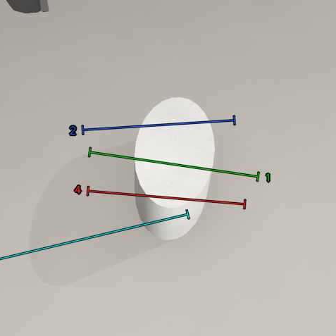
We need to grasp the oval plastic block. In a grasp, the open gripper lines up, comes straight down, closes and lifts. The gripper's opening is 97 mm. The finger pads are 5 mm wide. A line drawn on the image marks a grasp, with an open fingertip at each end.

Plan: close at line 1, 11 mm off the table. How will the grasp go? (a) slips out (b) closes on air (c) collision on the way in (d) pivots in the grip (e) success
e
